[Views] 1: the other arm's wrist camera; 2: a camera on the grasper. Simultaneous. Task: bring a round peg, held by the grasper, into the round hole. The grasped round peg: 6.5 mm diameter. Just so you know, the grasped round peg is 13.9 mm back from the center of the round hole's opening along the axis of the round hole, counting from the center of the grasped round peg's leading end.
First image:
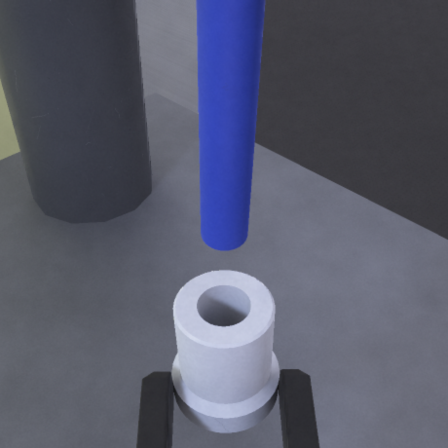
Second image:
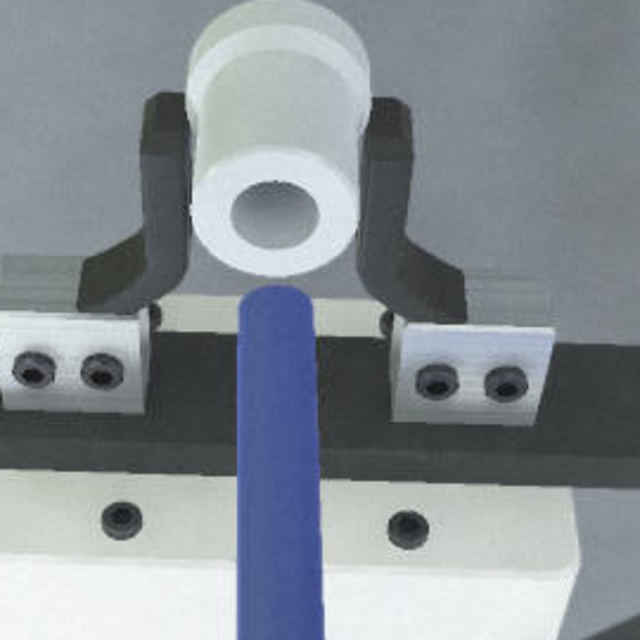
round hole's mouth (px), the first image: (223, 305)
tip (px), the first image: (224, 232)
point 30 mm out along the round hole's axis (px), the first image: (219, 139)
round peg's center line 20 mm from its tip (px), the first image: (227, 115)
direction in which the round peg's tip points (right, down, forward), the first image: [0.01, 0.62, 0.79]
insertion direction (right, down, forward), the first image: [0.04, 0.70, 0.71]
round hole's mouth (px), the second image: (274, 216)
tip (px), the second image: (275, 310)
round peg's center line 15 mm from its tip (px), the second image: (278, 455)
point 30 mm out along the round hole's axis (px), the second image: (267, 462)
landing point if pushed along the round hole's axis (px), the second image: (278, 205)
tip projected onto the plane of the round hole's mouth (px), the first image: (225, 298)

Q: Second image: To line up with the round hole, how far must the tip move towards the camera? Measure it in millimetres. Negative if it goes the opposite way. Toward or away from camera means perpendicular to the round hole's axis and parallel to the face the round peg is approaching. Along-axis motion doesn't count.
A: -1.3

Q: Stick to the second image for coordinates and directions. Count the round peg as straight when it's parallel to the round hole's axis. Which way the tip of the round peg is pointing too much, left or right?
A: It points too much to the left.

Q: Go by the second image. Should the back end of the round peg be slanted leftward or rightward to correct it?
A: It should be slanted leftward.

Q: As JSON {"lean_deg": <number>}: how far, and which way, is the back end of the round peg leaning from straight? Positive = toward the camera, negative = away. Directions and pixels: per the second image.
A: {"lean_deg": -7}

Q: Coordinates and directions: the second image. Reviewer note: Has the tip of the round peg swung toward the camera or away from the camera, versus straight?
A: The tip has swung 7° toward the camera.

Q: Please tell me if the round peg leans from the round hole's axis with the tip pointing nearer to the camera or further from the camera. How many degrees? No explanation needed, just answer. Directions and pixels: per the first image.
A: 7° further

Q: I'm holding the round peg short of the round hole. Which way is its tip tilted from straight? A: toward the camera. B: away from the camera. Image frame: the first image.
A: B
